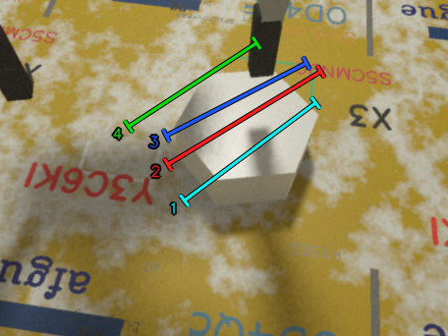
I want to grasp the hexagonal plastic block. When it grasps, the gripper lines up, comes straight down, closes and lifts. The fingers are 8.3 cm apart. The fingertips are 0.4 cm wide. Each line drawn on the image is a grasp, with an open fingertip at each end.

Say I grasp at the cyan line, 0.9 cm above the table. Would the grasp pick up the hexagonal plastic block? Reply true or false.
true
